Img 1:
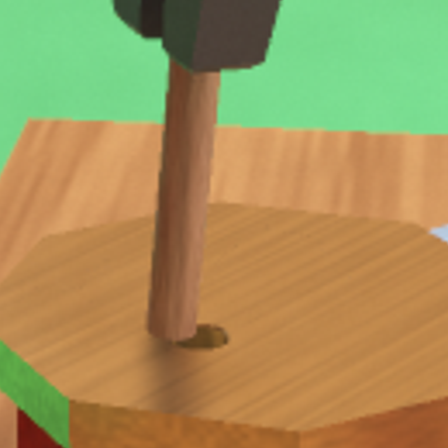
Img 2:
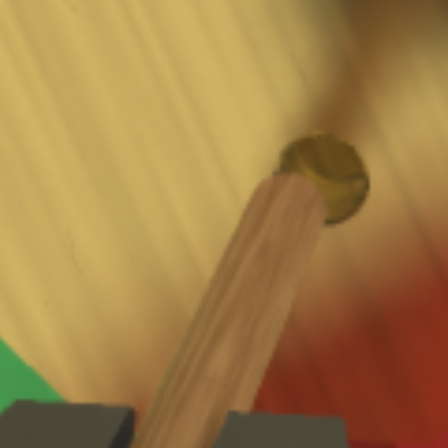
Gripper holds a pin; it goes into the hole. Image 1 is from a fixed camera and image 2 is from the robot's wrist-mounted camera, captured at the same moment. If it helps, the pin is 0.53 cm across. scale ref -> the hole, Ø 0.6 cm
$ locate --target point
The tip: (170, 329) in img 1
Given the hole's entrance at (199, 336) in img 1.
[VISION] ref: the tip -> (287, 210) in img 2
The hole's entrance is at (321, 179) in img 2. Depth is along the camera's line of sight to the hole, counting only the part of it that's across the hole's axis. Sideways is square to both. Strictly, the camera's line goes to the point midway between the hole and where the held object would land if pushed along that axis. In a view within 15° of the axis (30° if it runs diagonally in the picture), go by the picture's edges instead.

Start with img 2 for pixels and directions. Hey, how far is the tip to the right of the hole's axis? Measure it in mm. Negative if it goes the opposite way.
-1.1

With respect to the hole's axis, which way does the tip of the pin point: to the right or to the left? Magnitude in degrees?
left, 1°

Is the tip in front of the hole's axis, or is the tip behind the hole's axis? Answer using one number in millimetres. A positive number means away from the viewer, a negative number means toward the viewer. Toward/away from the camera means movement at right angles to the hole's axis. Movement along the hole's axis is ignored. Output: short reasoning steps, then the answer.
Img 2: tip at (287, 210), hole at (321, 179)
Img 1: tip at (170, 329), hole at (199, 336)
Let g be the gap along the axis, d the offset away from img 2's camera, and s the offset to the right in img 2
s ≈ -1.1 mm
In img 2 it looks 2.7 mm out along the axis: 0.47 g + 0.88 d + 0.01 s = 2.7
In img 1 it looks 0.7 mm out along the axis: 0.91 g - 0.02 d - 0.41 s = 0.7
Solving: g = 0.3 mm, d = 2.9 mm
Final answer: 2.9

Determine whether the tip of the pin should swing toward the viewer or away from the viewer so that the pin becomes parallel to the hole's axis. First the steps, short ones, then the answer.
If it were straight, the pin would be seen about 29° from end-on
It's seen about 25° from end-on
Its rear end leans 29 - 25 = 4° toward the viewer, so its tip points away from the viewer
Final answer: toward
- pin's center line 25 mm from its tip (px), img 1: (191, 104)
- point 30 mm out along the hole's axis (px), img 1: (203, 60)
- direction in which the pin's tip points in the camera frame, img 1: [-0.06, 0.90, 0.43]
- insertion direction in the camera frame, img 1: [0.02, 0.91, 0.41]
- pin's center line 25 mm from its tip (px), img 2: (207, 392)
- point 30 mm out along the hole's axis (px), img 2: (201, 426)
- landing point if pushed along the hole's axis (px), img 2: (288, 208)
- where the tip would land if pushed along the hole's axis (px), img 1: (170, 332)
